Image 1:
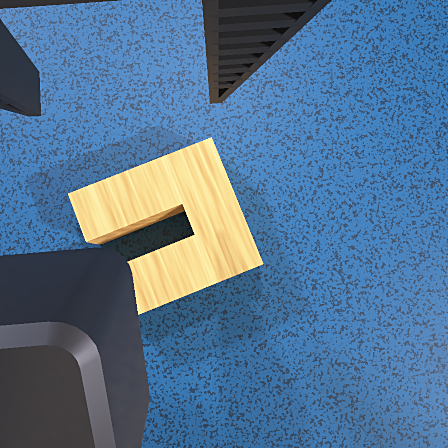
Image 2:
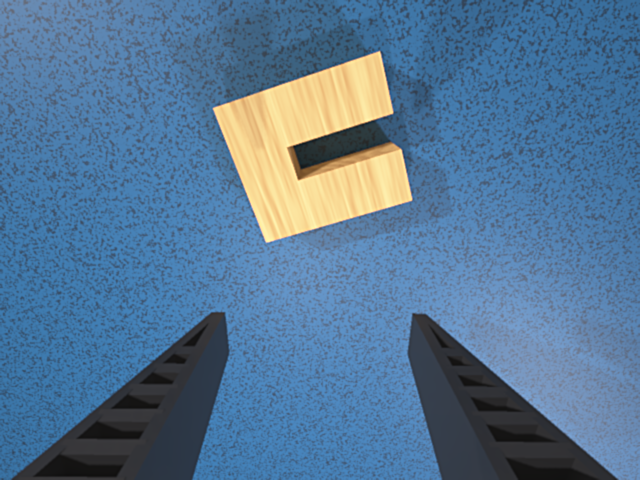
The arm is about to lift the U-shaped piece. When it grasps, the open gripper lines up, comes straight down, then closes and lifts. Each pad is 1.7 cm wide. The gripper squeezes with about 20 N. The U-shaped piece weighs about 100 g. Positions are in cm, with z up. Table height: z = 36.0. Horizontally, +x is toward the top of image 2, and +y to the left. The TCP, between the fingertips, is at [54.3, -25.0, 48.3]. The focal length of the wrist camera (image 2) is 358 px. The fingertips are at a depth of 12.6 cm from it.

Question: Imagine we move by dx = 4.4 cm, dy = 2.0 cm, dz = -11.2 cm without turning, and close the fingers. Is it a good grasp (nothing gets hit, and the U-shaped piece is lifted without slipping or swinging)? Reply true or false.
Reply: false
